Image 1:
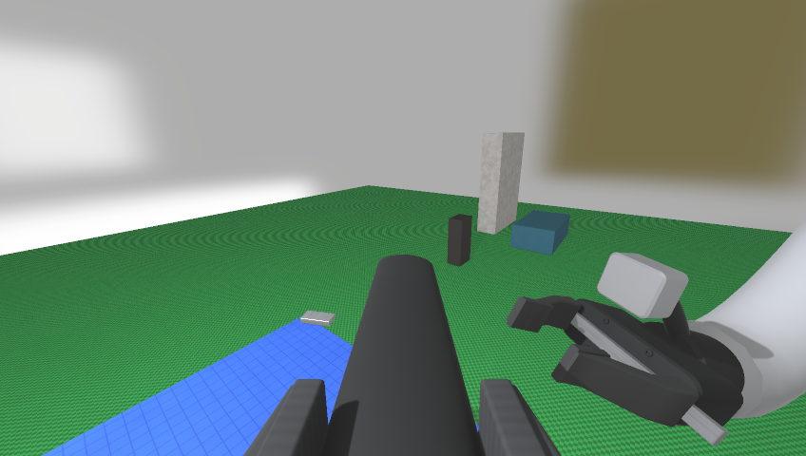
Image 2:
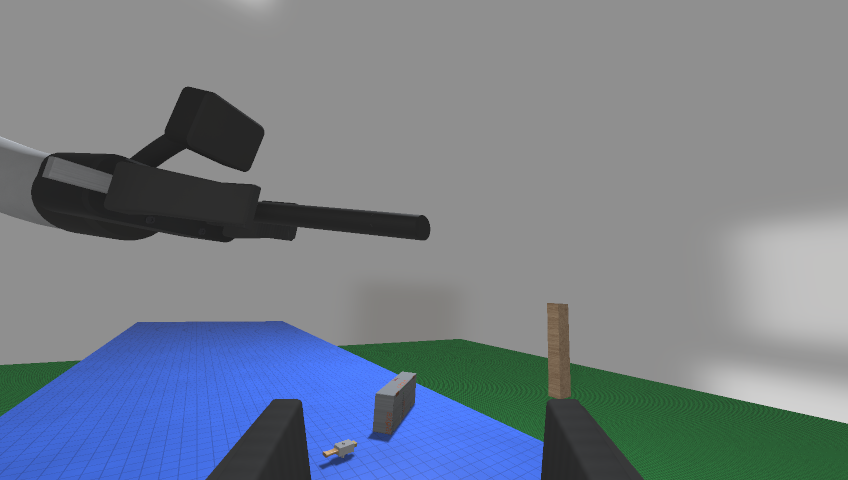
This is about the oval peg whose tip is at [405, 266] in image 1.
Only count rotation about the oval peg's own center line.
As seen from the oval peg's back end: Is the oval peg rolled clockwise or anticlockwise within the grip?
Clockwise
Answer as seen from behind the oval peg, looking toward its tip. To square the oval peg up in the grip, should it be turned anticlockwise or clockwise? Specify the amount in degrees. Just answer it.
4.3° anticlockwise
